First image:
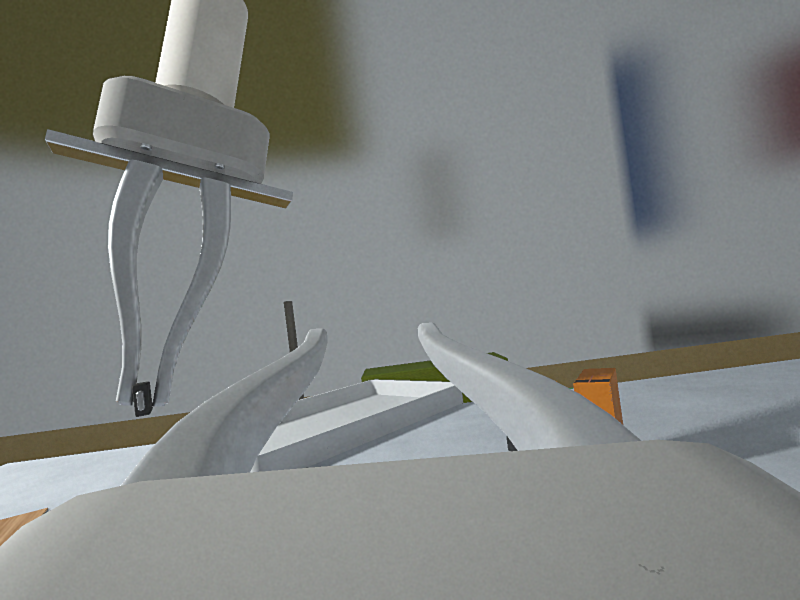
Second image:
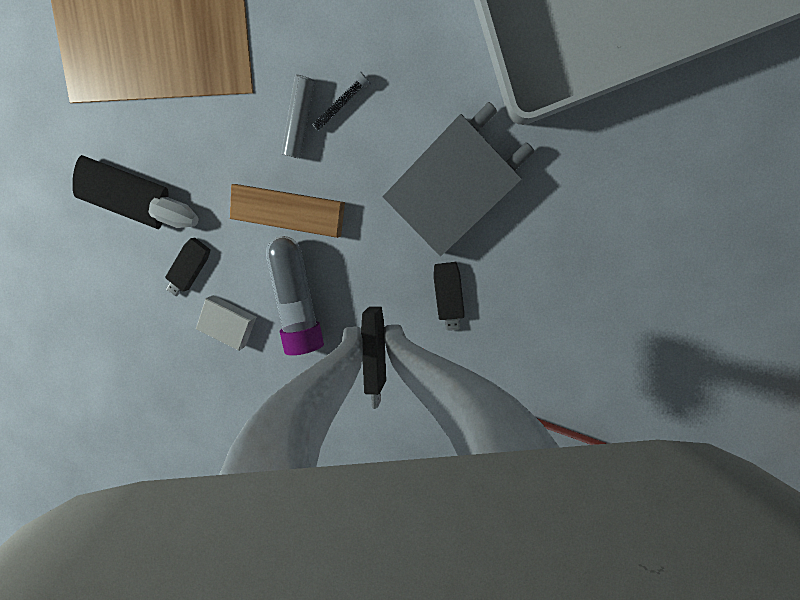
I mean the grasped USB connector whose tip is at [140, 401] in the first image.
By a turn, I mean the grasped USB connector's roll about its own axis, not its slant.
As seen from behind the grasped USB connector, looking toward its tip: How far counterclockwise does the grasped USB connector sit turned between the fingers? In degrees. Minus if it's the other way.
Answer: -14

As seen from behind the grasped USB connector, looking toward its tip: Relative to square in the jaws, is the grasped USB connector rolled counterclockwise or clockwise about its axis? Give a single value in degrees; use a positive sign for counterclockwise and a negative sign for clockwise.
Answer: -14

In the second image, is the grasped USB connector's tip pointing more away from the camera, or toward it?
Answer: Away

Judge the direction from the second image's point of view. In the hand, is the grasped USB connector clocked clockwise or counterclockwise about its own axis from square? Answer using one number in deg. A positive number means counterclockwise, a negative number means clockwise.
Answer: -14
